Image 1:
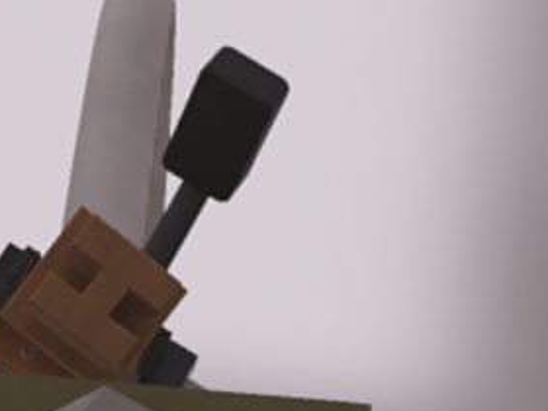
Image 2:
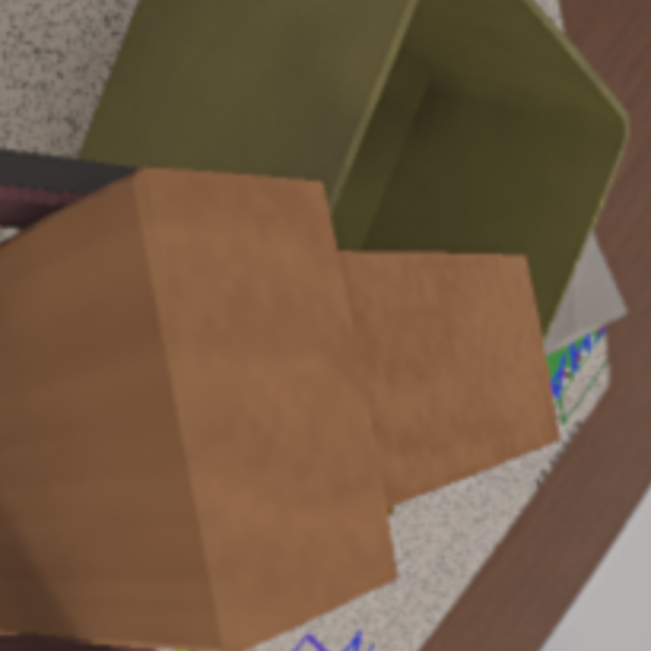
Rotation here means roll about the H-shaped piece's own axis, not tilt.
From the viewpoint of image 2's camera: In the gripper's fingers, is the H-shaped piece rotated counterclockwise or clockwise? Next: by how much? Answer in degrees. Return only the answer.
counterclockwise, 7 degrees
